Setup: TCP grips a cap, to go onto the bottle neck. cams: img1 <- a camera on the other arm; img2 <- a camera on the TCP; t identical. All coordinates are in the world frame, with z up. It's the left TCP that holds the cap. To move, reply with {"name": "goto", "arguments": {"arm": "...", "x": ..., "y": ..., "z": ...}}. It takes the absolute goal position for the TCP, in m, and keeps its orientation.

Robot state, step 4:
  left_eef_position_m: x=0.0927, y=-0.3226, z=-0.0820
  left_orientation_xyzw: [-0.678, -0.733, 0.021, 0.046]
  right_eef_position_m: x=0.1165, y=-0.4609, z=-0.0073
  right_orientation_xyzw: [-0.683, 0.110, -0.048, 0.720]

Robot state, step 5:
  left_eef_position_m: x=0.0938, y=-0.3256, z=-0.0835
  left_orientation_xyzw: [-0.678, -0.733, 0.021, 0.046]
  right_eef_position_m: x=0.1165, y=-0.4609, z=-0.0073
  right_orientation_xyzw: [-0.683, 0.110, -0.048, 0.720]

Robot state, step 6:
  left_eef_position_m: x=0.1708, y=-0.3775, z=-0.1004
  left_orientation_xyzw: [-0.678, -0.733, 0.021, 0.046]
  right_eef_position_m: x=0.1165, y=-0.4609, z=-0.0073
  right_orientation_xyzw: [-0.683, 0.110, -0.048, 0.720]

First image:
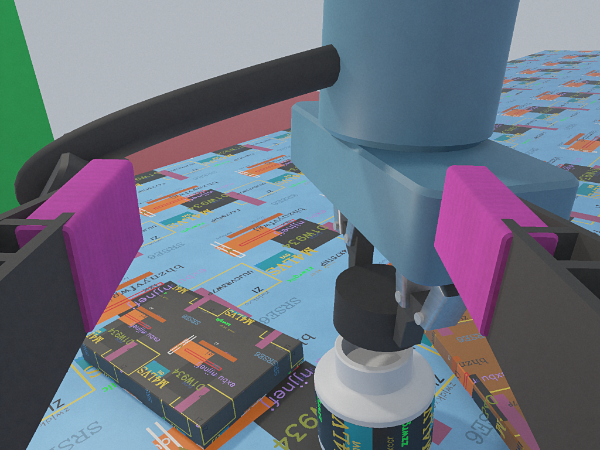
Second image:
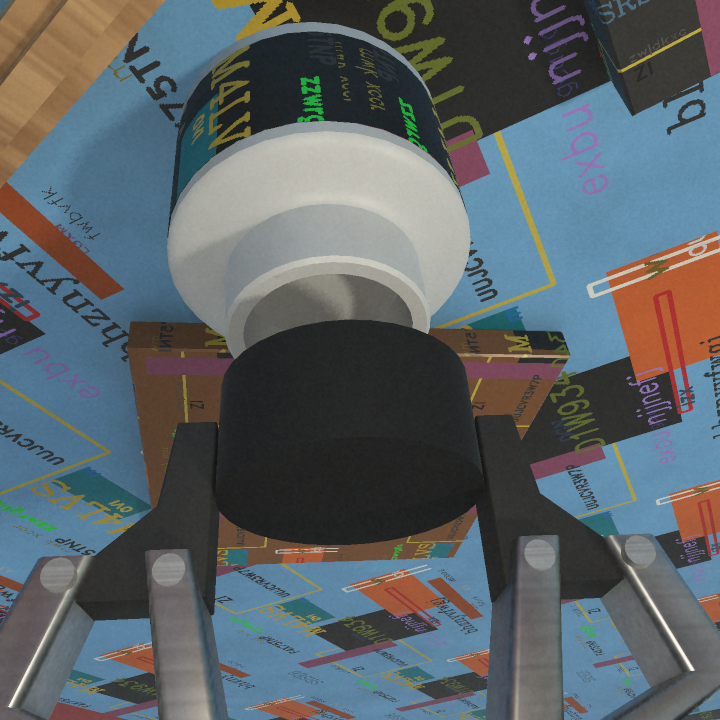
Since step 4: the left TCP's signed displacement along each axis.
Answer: x=0.0781, y=-0.0549, z=-0.0184

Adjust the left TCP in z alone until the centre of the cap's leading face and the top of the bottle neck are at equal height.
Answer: {"name": "goto", "arguments": {"arm": "left", "x": 0.1708, "y": -0.3775, "z": -0.1108}}

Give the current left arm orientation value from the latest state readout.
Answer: [-0.678, -0.733, 0.021, 0.046]

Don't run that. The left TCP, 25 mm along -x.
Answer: {"name": "goto", "arguments": {"arm": "left", "x": 0.1458, "y": -0.3775, "z": -0.1004}}
